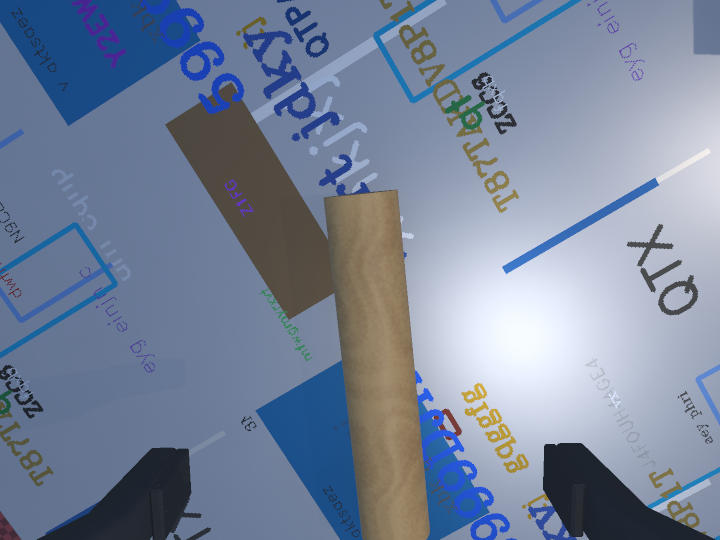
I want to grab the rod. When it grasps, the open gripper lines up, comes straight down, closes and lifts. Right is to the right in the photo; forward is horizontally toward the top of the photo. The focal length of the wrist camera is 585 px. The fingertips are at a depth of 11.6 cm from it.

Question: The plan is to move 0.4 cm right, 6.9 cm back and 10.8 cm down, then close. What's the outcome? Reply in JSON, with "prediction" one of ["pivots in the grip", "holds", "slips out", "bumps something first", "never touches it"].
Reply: {"prediction": "holds"}

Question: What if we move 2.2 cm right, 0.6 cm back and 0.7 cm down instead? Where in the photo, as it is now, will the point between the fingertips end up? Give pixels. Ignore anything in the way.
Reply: (469, 480)

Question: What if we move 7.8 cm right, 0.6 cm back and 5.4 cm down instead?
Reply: (633, 398)

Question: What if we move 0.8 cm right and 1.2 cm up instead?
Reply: (411, 501)

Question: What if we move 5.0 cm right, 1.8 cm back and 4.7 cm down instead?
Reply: (543, 447)

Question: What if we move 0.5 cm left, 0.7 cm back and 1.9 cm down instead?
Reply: (345, 457)

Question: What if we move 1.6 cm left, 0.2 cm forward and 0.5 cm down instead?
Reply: (290, 445)

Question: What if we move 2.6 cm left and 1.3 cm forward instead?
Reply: (234, 406)
